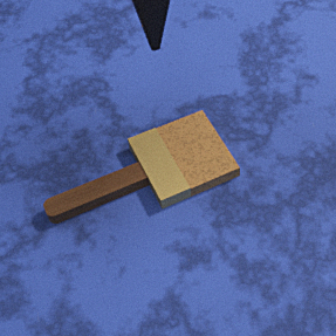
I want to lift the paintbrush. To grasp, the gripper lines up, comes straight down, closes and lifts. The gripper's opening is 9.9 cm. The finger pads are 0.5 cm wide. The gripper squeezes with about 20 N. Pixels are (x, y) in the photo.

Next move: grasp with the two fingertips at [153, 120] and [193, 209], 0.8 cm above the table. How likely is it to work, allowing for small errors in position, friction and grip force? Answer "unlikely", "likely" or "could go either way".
likely
